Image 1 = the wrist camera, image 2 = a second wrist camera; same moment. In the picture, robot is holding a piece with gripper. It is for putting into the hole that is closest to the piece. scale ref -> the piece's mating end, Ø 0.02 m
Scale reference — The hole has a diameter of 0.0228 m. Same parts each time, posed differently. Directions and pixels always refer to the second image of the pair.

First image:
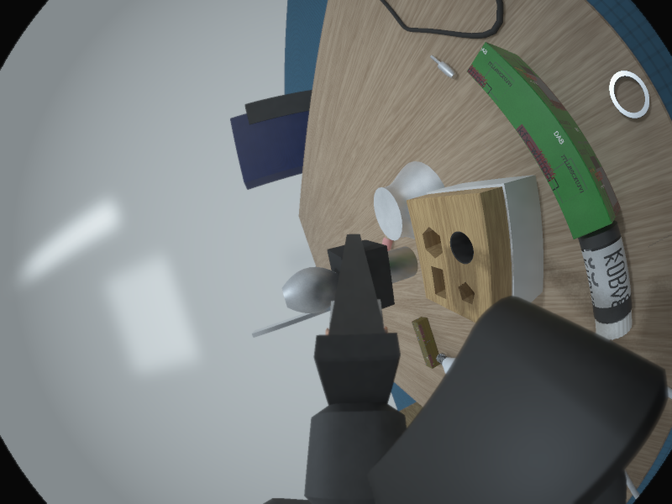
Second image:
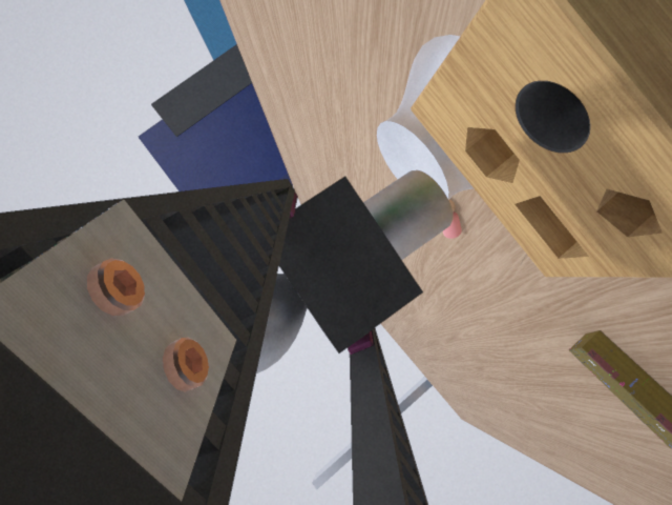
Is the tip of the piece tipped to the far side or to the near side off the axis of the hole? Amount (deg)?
2° to the far side
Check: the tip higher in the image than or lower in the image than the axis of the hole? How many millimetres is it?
4.3 mm higher
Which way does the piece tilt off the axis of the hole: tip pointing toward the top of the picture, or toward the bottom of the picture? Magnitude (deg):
5° down
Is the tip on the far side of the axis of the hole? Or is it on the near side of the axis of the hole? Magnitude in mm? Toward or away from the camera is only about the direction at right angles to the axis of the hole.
5.5 mm to the far side

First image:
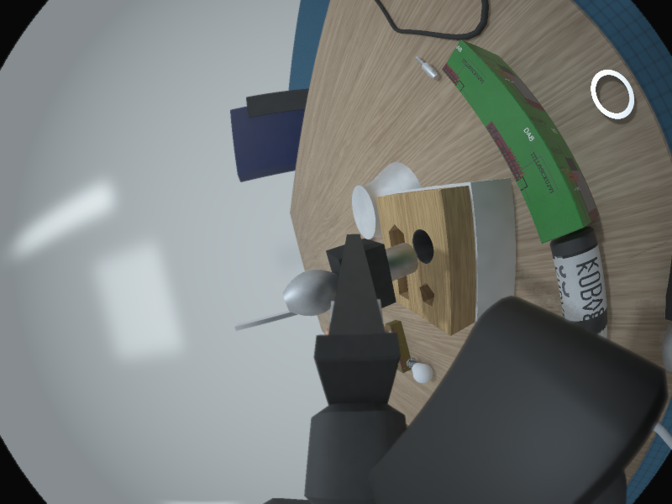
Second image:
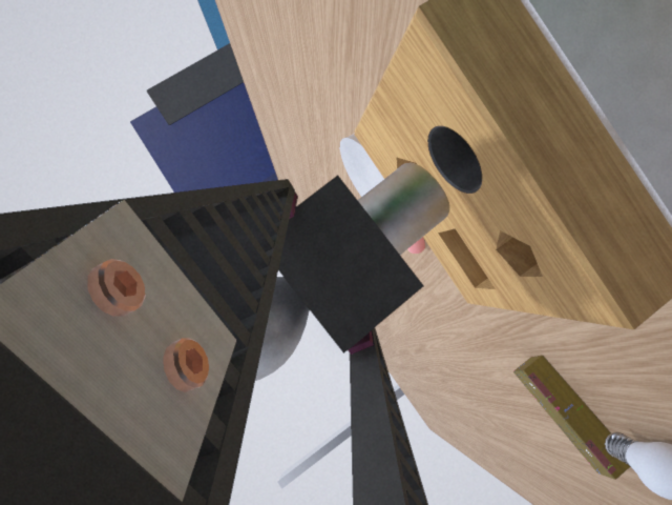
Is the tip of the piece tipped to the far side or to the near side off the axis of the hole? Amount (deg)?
1° to the near side
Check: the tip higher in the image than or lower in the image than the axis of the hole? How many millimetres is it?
2.6 mm lower
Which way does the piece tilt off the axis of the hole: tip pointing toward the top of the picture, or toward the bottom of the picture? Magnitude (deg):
4° up
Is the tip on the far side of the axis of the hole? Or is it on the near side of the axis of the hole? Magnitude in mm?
6.1 mm to the near side

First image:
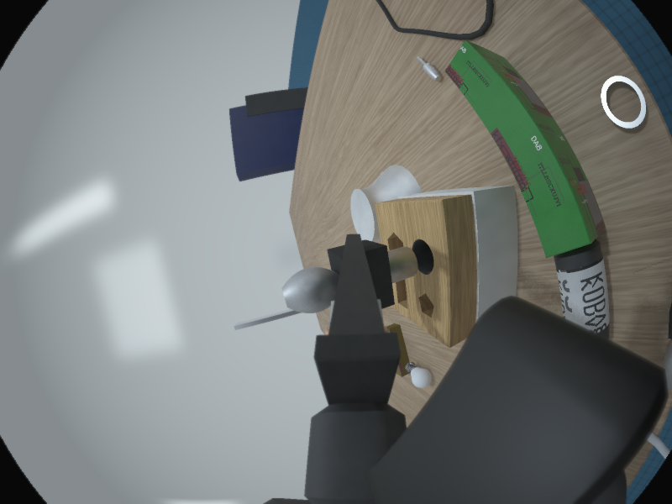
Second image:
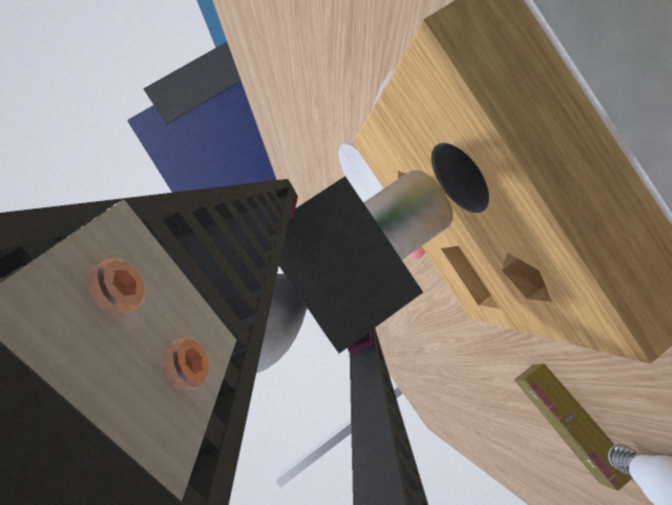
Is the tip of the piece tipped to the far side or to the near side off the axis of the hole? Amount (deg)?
0°
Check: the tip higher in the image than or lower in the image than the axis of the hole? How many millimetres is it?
0.0 mm
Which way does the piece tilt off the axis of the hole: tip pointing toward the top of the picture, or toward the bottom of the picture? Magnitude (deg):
0°
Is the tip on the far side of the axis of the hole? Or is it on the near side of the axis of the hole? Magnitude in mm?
0.0 mm

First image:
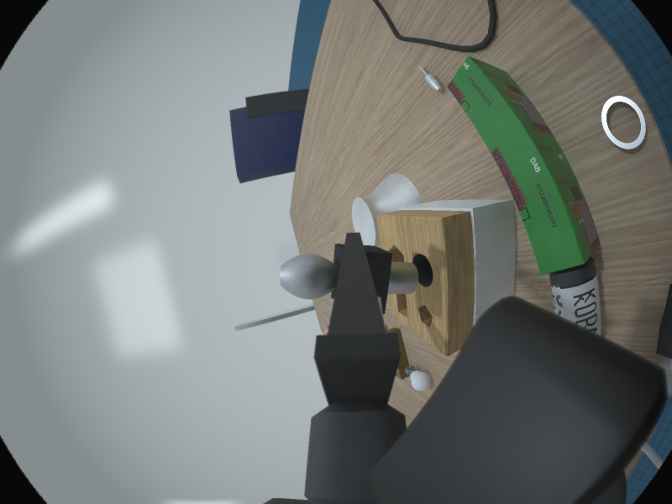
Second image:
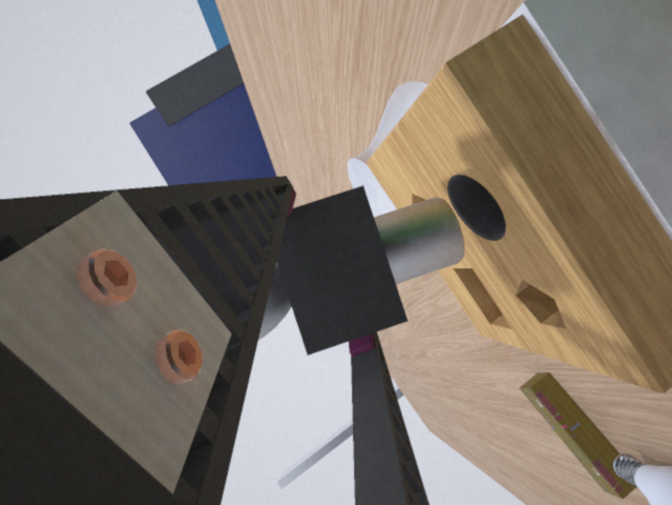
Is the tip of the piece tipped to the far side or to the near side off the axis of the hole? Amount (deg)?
3° to the near side
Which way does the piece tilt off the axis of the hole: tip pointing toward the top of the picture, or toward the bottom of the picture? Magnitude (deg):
17° down
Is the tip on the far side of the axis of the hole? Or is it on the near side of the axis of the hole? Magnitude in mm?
6.8 mm to the near side

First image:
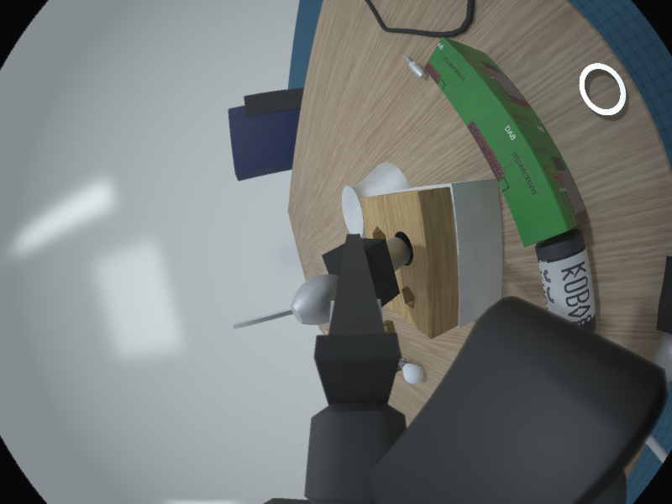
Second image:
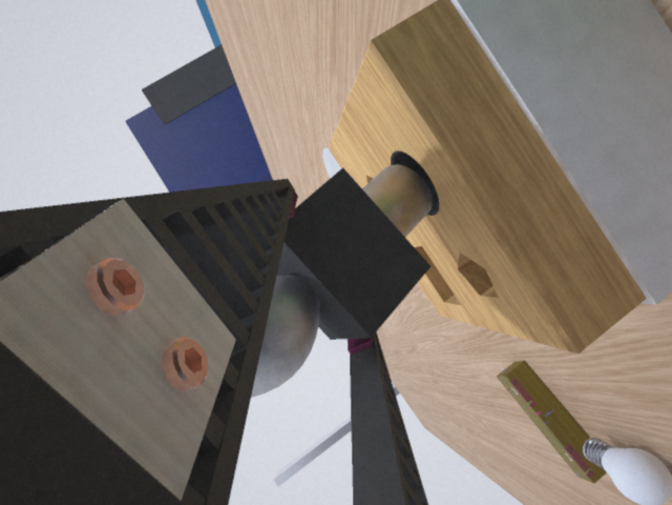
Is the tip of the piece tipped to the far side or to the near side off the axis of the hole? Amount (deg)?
17° to the far side
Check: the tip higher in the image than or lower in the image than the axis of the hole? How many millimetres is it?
0.4 mm lower
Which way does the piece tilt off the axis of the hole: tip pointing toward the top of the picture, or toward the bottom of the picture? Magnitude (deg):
9° up
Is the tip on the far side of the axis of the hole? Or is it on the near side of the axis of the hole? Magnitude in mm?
0.0 mm
